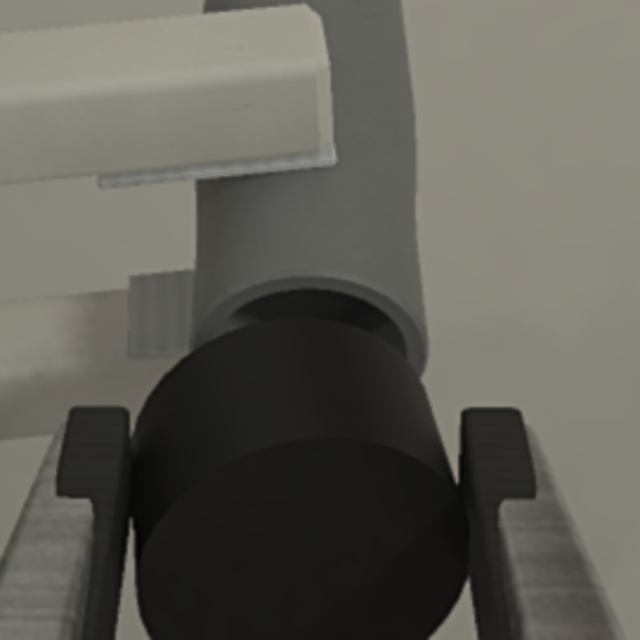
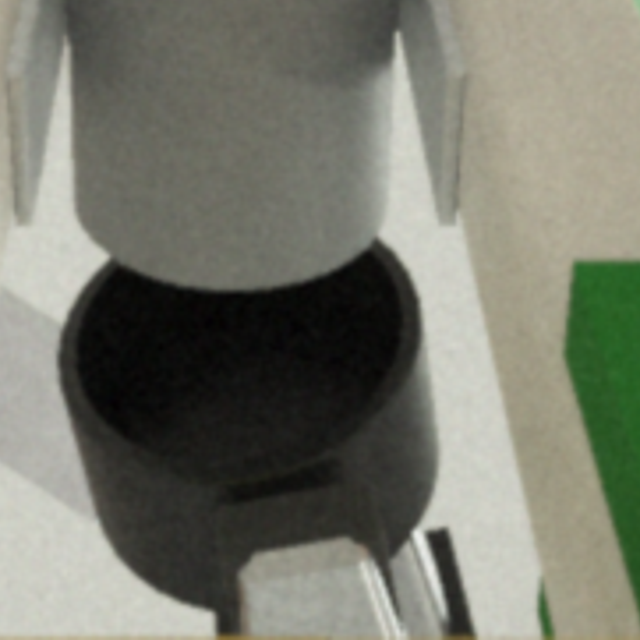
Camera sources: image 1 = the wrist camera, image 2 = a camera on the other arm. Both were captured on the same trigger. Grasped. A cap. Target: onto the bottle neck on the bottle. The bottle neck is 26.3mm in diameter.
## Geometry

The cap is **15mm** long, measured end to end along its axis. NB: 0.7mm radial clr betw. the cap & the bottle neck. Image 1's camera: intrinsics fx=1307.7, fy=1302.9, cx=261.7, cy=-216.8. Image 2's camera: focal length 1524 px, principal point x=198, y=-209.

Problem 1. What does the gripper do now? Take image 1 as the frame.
Tilt the cap's tail end 8° left and 10° away from the camera, pivoting on its leading end. Shift the cap 2.8 mm right and 0.5 mm away from the camera. Then slide it straight on.
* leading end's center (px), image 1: x=282, y=440
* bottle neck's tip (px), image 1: x=308, y=357
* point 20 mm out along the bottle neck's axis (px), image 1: x=312, y=536
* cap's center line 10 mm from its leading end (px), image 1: x=297, y=523
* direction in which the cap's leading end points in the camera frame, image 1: [-0.13, -0.31, 0.94]
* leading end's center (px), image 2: x=237, y=325
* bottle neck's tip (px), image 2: x=230, y=198
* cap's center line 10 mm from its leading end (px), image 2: x=254, y=409
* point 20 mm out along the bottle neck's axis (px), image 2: x=228, y=399
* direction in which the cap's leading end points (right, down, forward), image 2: [-0.16, -0.89, -0.43]
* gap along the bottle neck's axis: 10.3 mm
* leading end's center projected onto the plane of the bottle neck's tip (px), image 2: x=238, y=217
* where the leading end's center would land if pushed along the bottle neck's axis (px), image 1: x=282, y=353
